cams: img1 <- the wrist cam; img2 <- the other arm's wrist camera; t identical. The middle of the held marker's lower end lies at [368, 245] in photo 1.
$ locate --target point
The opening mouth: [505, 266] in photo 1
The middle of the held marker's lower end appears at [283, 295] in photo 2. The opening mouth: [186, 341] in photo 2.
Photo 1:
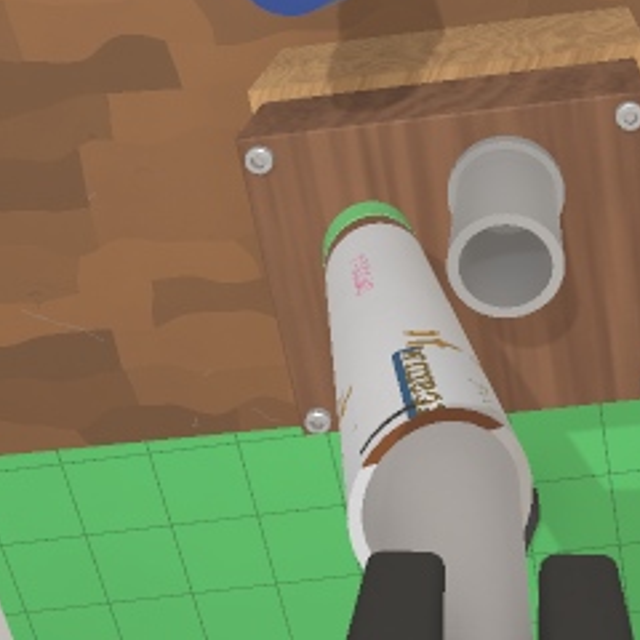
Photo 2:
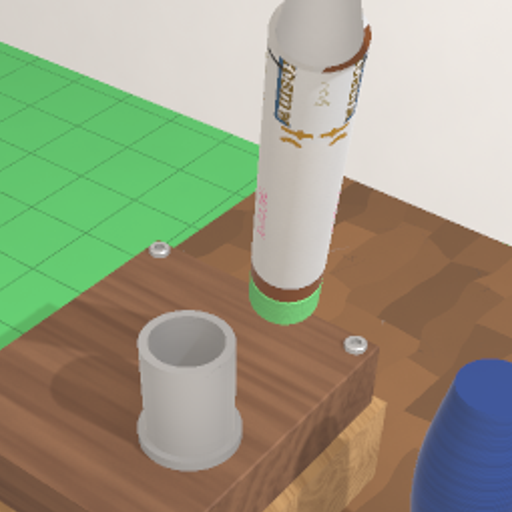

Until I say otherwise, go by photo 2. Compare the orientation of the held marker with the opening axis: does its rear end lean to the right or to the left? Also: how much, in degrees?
Right, 1°

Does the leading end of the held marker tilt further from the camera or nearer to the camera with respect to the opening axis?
Further

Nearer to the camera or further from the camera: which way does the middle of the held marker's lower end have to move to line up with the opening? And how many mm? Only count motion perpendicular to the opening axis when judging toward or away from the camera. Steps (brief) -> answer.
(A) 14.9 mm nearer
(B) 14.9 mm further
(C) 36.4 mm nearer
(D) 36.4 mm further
Photo 2: leading end at [283, 295], opening at [186, 341]
Photo 1: leading end at [368, 245], opening at [505, 266]
Let g be the gap along the axis, d the offset away from photo 2's camera, and s the offset to the right in photo 2
s ≈ 24.8 mm
In photo 2 it looks 11.1 mm out along the axis: 0.76 g + 0.64 d - 0.04 s = 11.1
In photo 1 it looks -28.2 mm across the axis (right is positive): -0.71 d - 0.71 s = -28.2
Solving: g = 3.3 mm, d = 14.9 mm
So: A

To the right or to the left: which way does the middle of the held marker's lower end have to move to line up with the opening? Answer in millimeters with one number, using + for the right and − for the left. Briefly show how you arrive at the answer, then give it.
Leading end at [283, 295], opening at [186, 341]
Gap along the axis ≈ 3.2 mm
Pushed straight in, it lands at [283, 305]
Its miss has a component of 95.8 px to the right
Scale that way ≈ 3.86 px/mm
Offset = 95.8 / 3.86 = 24.8 mm
So: -24.8
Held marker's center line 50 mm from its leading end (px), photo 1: [396, 341]
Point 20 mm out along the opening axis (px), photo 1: [505, 329]
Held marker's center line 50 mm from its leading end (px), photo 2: [300, 175]
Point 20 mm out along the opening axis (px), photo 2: [184, 276]
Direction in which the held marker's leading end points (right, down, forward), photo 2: [-0.04, 0.34, 0.94]
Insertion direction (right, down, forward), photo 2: [-0.02, 0.66, 0.75]
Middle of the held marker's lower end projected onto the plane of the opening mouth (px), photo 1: [371, 237]

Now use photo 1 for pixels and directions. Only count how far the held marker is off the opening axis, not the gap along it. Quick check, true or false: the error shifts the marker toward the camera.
True

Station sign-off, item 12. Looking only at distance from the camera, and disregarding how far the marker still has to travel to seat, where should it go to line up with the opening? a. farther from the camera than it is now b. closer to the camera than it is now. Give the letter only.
a
